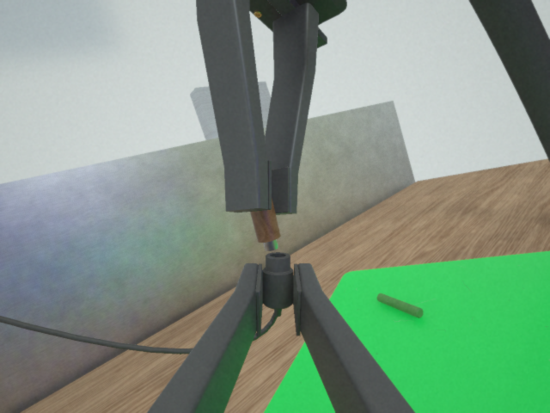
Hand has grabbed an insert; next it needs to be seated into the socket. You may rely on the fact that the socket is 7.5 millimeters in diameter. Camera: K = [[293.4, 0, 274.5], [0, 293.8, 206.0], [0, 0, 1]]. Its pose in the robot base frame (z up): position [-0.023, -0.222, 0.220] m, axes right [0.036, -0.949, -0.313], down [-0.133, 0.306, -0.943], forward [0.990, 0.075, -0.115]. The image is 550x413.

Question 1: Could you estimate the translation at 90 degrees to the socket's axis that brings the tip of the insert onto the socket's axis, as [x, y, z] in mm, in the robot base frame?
[-7.1, -3.3, -0.7]
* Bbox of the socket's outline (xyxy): [270, 253, 285, 257]
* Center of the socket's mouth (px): x=278, y=255
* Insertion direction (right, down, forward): [0.00, 1.00, 0.09]

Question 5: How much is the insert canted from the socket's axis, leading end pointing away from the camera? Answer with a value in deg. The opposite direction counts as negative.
+5

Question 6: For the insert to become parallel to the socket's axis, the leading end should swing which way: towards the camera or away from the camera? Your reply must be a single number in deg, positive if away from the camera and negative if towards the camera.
-5
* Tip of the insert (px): x=271, y=248
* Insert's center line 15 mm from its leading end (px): x=264, y=220
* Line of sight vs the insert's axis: 72°

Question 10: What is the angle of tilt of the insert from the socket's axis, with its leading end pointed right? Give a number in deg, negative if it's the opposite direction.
+13

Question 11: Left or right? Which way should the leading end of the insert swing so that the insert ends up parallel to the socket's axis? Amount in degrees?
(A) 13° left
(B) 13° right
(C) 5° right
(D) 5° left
A
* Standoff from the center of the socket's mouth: 1.4 mm

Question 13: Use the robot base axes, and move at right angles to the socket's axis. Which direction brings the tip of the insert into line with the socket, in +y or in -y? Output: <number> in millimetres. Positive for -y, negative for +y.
+3.3
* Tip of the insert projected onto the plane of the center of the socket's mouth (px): x=271, y=251
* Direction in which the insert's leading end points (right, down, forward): [0.23, 0.96, 0.17]
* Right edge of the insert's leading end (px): x=278, y=247

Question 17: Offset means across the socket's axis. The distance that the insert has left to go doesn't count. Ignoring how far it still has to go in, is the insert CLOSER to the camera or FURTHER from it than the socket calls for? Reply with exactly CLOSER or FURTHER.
FURTHER

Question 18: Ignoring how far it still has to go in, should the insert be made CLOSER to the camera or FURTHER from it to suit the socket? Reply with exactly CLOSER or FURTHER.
CLOSER

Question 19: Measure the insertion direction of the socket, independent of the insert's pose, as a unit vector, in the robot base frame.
[-0.05, 0.31, -0.95]
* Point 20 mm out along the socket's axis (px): x=278, y=213

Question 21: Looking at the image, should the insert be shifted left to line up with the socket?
No

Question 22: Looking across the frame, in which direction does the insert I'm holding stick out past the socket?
To the left.
